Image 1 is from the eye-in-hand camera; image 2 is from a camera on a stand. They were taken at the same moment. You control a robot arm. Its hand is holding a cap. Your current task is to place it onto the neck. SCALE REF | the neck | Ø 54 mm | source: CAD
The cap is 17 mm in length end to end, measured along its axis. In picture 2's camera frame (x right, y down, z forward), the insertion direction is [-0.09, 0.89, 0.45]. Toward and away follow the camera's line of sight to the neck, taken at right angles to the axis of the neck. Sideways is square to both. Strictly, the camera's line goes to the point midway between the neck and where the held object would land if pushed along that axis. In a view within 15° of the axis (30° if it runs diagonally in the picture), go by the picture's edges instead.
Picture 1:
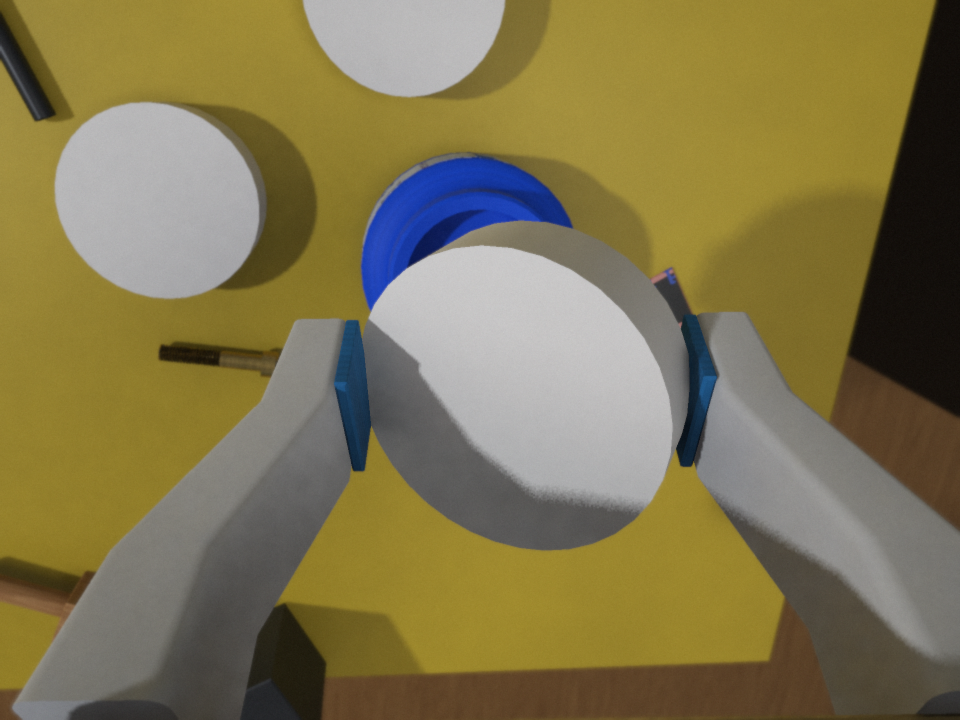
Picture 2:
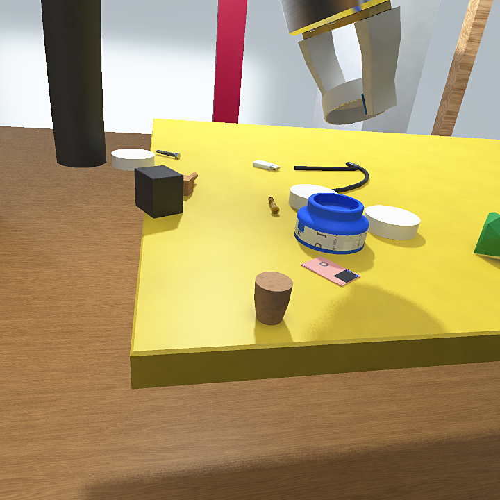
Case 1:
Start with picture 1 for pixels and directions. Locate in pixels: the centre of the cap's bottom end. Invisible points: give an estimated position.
[536, 370]

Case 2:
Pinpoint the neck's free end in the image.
[479, 284]

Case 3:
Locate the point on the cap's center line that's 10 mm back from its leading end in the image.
[516, 393]

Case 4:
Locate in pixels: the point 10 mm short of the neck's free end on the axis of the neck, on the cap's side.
[483, 292]

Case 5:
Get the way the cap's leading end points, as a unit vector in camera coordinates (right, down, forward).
[0.42, -0.40, 0.82]

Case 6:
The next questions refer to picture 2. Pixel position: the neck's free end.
[336, 201]

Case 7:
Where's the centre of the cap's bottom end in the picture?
[357, 111]

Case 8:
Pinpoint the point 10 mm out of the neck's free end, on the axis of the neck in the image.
[338, 191]

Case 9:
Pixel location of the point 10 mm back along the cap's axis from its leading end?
[355, 100]

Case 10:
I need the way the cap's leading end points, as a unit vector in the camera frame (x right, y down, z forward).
[0.15, 0.99, -0.05]

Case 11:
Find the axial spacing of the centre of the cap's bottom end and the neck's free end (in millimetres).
83.3

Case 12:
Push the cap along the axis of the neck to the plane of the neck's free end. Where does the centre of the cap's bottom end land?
[339, 201]

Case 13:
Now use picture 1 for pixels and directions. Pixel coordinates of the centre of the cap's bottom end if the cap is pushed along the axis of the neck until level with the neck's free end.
[479, 271]

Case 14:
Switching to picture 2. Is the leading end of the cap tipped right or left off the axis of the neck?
right

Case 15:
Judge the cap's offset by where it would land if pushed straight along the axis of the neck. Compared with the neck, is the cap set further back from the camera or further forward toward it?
Further back

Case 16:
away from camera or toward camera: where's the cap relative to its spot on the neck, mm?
away from camera, 1.7 mm

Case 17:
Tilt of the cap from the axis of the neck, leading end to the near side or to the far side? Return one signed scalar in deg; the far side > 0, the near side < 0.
-26

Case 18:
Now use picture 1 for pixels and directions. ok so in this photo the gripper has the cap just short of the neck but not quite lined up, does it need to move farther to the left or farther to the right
farther to the left

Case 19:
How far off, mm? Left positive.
-1.9 mm
